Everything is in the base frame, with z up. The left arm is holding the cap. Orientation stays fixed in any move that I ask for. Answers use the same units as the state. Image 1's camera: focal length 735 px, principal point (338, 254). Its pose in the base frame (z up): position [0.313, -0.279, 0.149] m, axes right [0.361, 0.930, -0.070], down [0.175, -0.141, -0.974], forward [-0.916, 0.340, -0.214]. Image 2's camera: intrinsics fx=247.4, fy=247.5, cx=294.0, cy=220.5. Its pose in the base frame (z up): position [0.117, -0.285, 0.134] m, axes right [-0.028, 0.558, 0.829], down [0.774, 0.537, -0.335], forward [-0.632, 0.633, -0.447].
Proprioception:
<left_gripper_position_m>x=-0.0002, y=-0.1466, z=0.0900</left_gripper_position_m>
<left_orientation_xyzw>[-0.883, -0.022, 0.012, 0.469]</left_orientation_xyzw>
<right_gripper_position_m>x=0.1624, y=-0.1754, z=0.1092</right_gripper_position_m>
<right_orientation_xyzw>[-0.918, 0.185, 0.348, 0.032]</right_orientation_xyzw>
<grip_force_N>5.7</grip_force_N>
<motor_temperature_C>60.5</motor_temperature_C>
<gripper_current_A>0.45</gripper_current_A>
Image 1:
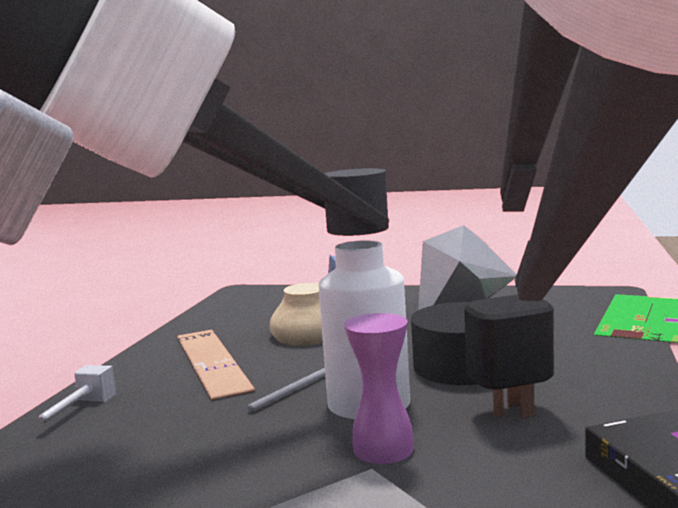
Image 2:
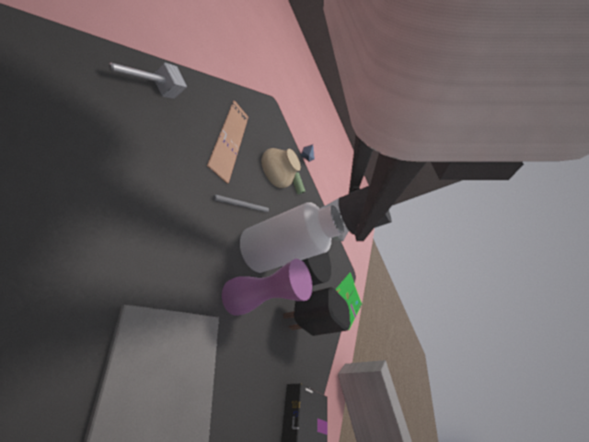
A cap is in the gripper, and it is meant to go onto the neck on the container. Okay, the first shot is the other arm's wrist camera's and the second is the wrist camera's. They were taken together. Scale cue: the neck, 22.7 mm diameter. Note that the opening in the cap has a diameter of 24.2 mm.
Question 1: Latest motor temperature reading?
60.5 C

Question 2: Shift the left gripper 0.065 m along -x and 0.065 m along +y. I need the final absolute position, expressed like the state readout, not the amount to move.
x=-0.0652, y=-0.0816, z=0.0900
